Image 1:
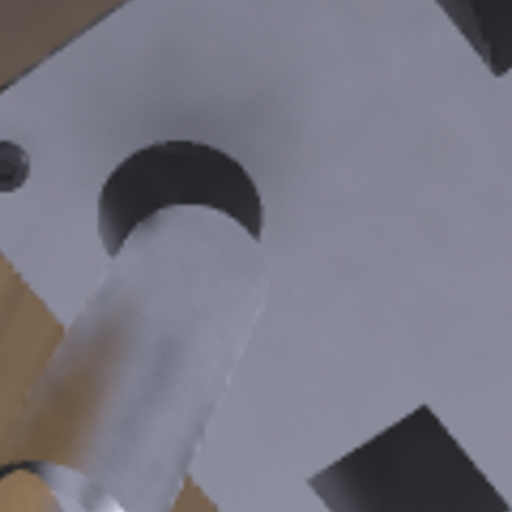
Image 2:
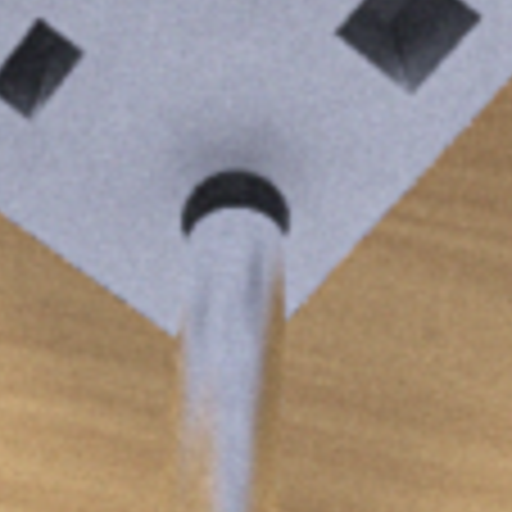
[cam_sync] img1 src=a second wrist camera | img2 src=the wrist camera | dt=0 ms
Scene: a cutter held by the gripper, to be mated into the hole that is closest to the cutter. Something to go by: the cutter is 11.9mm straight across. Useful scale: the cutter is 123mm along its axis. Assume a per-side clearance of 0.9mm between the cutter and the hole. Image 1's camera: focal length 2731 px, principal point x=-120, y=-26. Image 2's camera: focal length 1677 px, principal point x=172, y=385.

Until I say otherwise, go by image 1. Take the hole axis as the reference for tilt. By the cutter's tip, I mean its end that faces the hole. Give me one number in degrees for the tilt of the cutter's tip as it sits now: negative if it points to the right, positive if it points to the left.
-10°
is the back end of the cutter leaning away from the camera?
no
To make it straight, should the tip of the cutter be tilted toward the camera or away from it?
The tip should be tilted 6° toward the camera.
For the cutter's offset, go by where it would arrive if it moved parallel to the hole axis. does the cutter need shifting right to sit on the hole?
no
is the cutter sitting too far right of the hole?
yes
